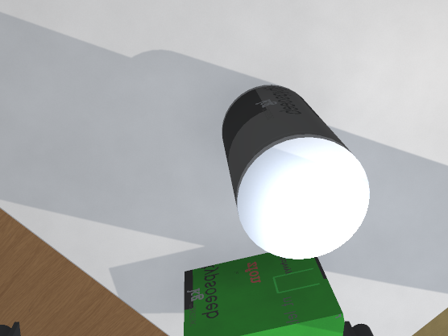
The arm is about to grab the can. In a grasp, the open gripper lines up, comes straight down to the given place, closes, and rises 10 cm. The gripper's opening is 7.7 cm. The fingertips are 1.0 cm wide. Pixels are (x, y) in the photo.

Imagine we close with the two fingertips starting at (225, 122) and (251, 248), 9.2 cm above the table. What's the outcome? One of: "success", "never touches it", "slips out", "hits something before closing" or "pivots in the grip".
slips out
